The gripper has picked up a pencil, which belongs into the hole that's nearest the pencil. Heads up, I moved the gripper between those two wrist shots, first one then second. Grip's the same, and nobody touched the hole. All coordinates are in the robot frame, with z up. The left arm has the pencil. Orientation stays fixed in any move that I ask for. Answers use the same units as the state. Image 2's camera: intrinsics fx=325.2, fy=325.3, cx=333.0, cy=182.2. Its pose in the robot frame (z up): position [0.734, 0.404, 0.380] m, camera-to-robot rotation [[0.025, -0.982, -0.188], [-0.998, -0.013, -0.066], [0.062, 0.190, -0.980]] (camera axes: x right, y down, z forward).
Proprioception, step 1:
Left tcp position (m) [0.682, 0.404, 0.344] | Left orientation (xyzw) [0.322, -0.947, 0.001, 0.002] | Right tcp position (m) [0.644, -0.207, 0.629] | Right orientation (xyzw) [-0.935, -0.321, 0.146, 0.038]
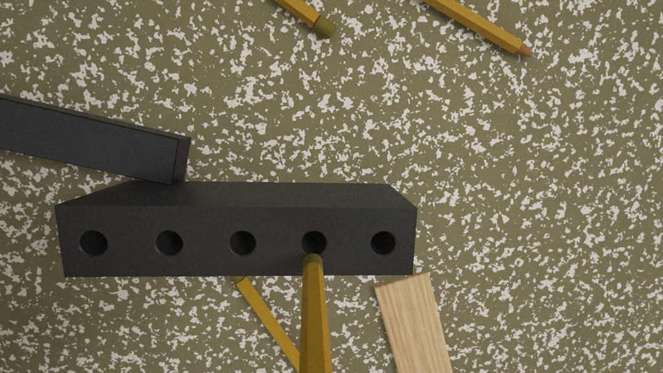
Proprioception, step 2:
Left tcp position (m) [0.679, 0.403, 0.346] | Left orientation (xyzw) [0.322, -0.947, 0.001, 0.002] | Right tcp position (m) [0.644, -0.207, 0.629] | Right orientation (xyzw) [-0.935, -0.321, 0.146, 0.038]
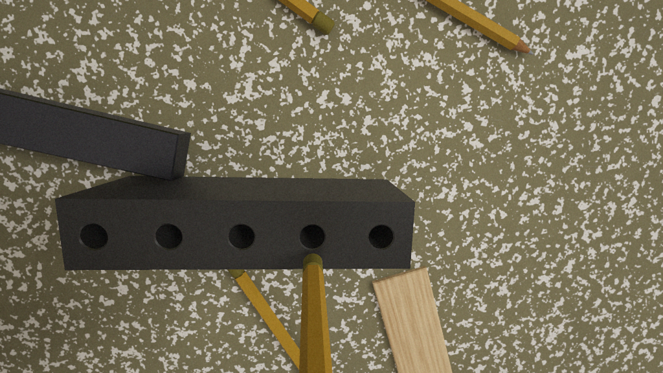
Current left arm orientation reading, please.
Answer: [0.322, -0.947, 0.001, 0.002]

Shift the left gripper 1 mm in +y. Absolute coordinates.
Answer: [0.679, 0.404, 0.346]
